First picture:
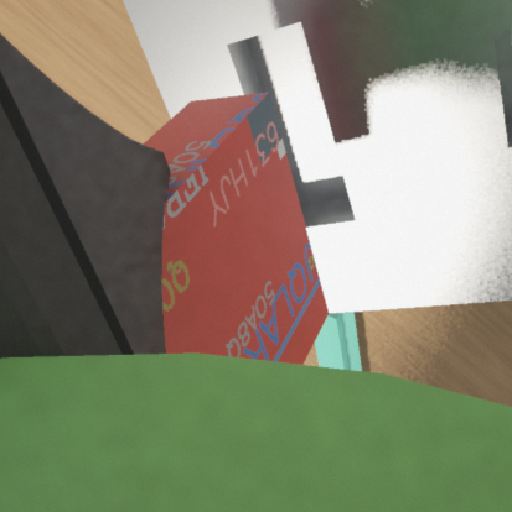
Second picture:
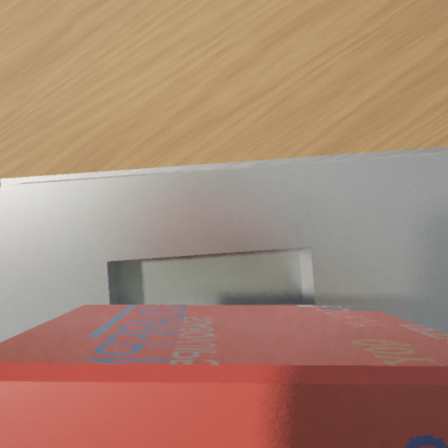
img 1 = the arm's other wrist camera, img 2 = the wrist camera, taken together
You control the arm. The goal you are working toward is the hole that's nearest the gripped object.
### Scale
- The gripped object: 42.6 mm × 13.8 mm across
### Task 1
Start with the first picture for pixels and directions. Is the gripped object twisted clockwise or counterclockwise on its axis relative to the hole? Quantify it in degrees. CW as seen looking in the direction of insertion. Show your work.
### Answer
Across its leading end, its midline runs from (237, 210) to (299, 211)
Matched to the hole, that would run from (237, 212) to (298, 209)
So it's rolled about 4° clockwise
Answer: 4° clockwise
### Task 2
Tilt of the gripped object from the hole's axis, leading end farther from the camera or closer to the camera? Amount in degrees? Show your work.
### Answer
Leading end at (267, 211)
30 mm back along its center line: (178, 333)
If it were straight, that would be at (212, 329)
The difference has a component of 22.1 px farther from the camera
At about 5.09 px/mm, that's 22.1 / 5.09 = 4.3 mm
Its tail end leans asin(4.3 / 30) = 8° that way, so its leading end points closer to the camera
Answer: 8° closer
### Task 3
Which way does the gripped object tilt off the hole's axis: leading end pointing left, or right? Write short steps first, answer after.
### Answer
Leading end at (267, 211)
30 mm back along its center line: (178, 333)
If it were straight, that would be at (212, 329)
The difference has a component of 29.9 px left
At about 7.51 px/mm, that's 29.9 / 7.51 = 4.0 mm
Its tail end leans asin(4.0 / 30) = 8° that way, so its leading end points right
Answer: Right
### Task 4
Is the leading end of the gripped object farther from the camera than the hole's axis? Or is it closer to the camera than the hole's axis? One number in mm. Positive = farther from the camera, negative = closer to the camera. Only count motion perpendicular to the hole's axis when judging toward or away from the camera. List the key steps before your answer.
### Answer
The first picture: leading end at (267, 211), hole at (294, 137)
The second picture: leading end at (221, 351), hole at (211, 289)
Let g be the gap along the axis, d the offset away from the first picture's camera, and s the offset to the right in the first picture
s ≈ 1.2 mm
In the first picture it looks 12.9 mm out along the axis: 0.46 g + 0.89 d - 0.01 s = 12.9
In the second picture it looks 9.2 mm out along the axis: 0.27 g - 0.71 d + 0.65 s = 9.2
Solving: g = 29.4 mm, d = -0.7 mm
Answer: -0.7
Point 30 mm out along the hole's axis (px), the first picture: (259, 211)
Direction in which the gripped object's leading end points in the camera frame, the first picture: [0.47, -0.59, 0.65]
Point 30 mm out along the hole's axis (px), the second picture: (223, 343)
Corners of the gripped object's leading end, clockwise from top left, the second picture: (91, 310), (353, 310), (359, 394), (89, 392)
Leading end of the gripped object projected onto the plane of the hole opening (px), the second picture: (210, 295)
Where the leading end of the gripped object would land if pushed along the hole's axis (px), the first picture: (301, 137)
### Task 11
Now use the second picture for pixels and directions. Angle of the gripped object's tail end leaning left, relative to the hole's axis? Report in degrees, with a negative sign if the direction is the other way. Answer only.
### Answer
0
